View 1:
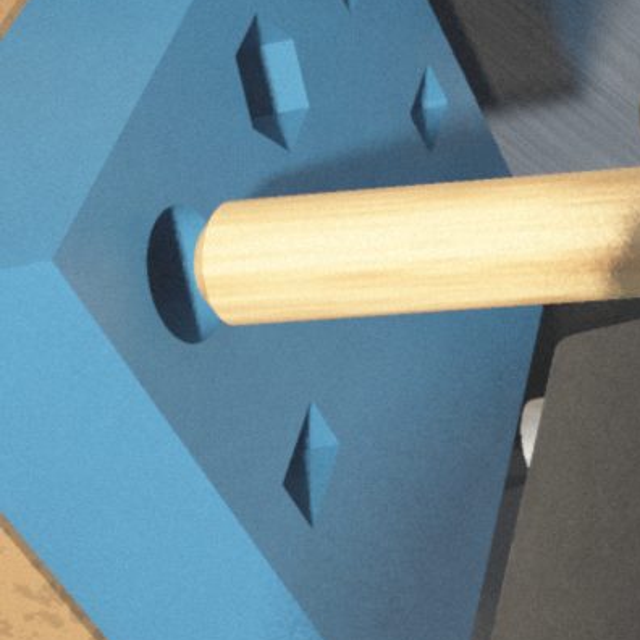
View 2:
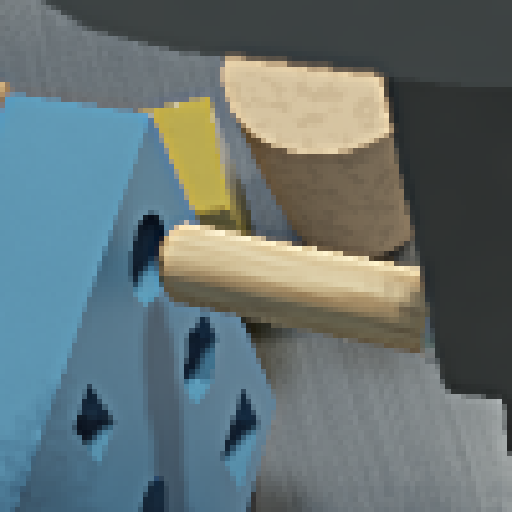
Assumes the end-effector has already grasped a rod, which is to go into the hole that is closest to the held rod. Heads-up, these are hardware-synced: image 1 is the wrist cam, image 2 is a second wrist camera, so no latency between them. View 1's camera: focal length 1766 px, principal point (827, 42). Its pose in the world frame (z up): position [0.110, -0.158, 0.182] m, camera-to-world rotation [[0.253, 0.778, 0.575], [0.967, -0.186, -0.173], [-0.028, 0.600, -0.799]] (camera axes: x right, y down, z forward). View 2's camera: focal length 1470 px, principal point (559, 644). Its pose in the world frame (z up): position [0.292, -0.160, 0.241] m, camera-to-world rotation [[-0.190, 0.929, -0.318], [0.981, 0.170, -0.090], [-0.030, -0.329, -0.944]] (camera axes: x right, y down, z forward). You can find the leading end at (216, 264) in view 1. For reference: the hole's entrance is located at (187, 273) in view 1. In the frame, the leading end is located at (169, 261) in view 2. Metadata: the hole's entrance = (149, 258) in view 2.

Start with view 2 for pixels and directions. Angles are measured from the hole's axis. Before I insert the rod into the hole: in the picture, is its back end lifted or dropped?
Dropped
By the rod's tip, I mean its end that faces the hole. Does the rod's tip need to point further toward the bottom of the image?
Yes
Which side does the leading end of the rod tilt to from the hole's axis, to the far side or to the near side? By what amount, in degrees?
far side, 5°
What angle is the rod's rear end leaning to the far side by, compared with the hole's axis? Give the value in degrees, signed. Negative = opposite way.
-5
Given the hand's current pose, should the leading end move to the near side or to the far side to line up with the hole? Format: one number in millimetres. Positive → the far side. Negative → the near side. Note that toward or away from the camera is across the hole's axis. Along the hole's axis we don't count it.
-0.4
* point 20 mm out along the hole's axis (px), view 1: (412, 233)
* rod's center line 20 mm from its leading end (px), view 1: (446, 246)
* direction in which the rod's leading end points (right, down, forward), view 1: [-0.98, 0.09, 0.16]
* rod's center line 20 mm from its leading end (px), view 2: (313, 290)
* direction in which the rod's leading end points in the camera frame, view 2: [-0.96, -0.23, 0.16]
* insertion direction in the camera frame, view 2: [-0.98, -0.17, 0.09]
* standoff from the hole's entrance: 2.6 mm
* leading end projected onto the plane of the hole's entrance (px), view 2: (150, 258)
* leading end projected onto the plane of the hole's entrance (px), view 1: (187, 269)
